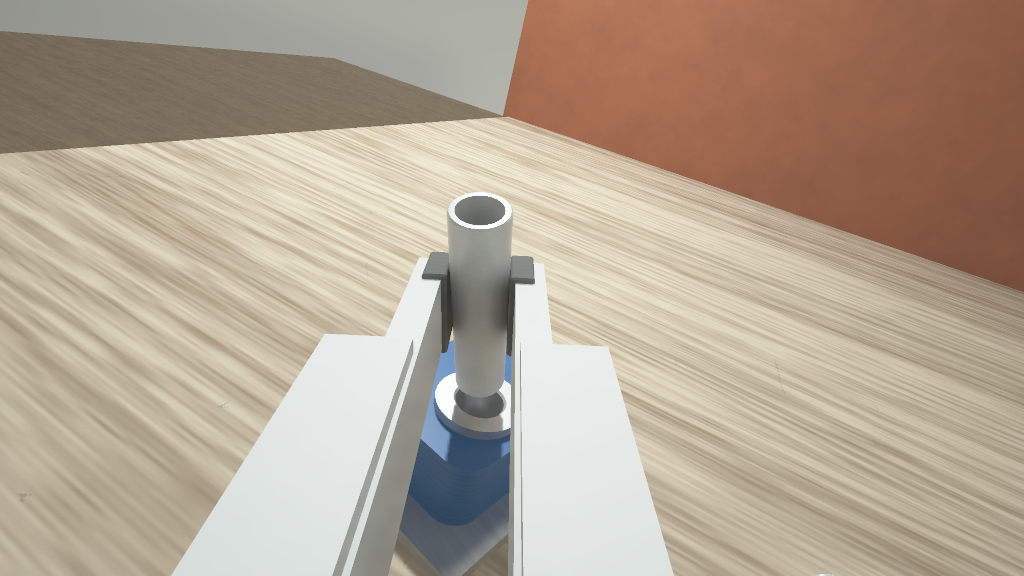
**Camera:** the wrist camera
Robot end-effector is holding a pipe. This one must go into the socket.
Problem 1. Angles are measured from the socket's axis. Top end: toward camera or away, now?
toward

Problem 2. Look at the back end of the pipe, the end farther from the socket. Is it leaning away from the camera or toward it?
Toward it

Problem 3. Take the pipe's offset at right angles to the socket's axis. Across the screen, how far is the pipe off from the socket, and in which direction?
2 mm to the left

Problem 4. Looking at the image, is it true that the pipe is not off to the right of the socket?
Yes

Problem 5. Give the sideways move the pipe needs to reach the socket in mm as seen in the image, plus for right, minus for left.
+2 mm

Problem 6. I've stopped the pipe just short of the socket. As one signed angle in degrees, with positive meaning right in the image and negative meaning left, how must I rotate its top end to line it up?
8.6°

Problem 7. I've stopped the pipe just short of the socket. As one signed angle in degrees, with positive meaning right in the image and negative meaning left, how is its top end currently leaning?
-8.6°

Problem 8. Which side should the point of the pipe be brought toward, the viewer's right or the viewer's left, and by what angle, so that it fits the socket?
The viewer's left, 8.6°
